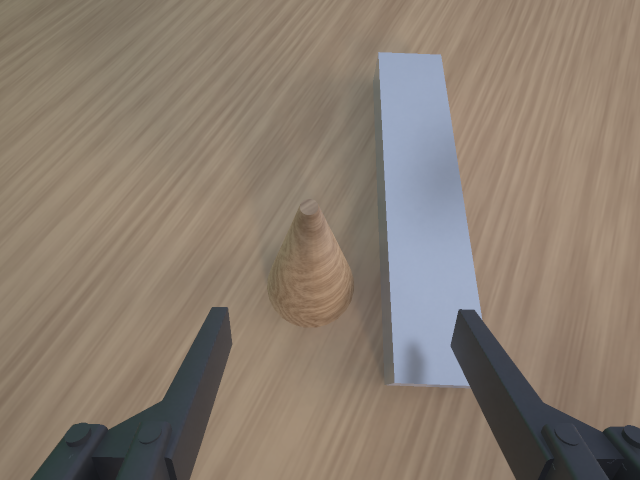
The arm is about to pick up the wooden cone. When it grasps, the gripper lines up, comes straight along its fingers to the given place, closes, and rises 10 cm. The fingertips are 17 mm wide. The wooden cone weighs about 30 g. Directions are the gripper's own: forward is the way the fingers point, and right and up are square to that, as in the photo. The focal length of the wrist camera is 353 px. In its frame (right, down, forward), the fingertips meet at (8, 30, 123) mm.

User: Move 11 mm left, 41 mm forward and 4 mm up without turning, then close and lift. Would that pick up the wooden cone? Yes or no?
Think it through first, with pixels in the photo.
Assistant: Open fingertips: (225, 258) and (399, 260)
Their height above the table: 30 mm
Way in: clear.
The fingers overlap it by 23 mm from their tips.
Width at the pads: 32 mm
Once gripped, the pads press on it about 20° from head-on.
Weight: about 30 g
Center of mass: (310, 268)
The pads can hold that.
Answer: Yes

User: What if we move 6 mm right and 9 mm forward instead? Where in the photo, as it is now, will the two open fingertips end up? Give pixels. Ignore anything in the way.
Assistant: (252, 311) and (462, 313)

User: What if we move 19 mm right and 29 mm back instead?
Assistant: (277, 396) and (559, 398)
